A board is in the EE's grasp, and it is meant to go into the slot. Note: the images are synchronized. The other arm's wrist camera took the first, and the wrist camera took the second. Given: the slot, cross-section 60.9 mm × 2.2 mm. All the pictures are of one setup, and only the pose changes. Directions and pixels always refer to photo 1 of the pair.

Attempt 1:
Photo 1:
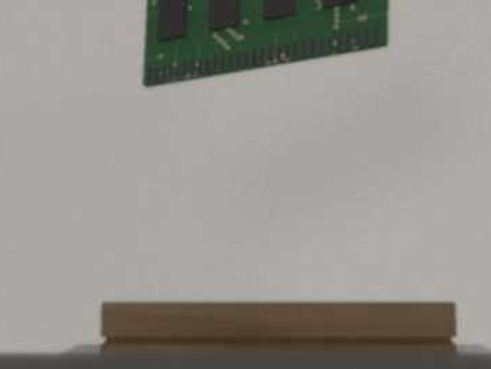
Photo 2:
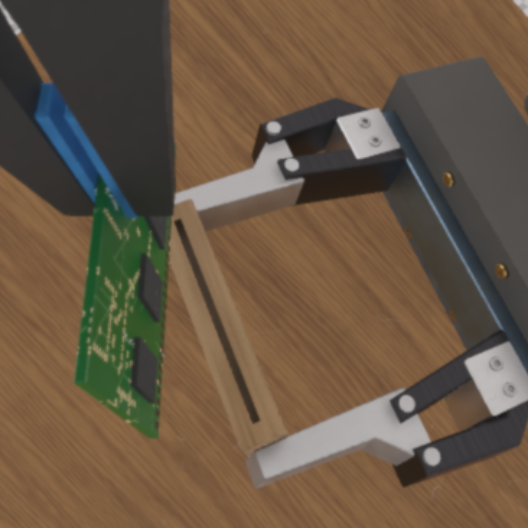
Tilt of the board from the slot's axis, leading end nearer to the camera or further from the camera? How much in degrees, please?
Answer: further, 1 degree
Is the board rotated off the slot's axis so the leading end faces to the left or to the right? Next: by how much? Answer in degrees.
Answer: left, 2 degrees
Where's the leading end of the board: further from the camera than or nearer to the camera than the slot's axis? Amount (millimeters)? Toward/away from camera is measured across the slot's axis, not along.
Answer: further, 5.6 mm
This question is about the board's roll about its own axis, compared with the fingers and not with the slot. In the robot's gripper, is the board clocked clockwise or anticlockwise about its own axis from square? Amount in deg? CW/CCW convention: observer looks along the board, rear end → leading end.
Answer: anticlockwise, 2 degrees
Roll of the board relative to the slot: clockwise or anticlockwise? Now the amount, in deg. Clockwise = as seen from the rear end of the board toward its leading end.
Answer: clockwise, 22 degrees
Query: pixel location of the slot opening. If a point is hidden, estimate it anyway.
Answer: (279, 304)
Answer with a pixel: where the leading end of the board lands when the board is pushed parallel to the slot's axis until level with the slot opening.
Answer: (254, 307)
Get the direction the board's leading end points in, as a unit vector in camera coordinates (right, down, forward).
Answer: [-0.03, 1.00, -0.07]
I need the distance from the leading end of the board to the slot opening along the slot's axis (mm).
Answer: 54.3 mm

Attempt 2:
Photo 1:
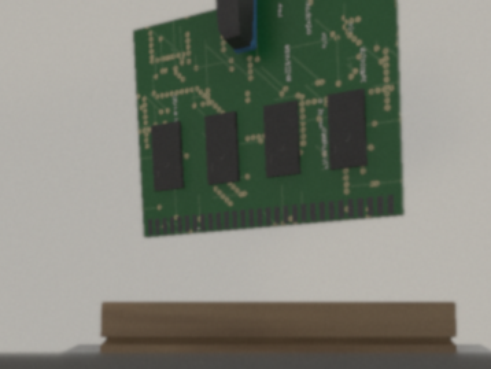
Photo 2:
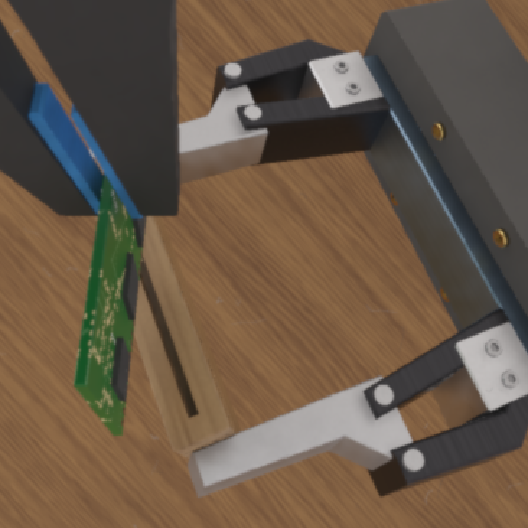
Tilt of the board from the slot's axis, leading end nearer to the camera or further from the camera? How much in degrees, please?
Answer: further, 8 degrees
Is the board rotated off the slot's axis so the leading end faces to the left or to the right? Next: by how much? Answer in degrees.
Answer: right, 3 degrees
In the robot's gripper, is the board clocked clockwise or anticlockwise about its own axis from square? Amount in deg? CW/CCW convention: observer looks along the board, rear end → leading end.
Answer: 0 degrees
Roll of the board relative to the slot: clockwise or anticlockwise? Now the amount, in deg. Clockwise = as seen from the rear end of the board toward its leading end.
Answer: clockwise, 24 degrees
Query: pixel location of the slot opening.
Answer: (279, 304)
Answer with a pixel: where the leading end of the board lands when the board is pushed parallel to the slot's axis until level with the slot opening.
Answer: (262, 304)
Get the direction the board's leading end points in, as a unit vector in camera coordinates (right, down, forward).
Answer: [0.04, 1.00, 0.05]
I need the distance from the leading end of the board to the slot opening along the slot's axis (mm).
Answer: 16.4 mm
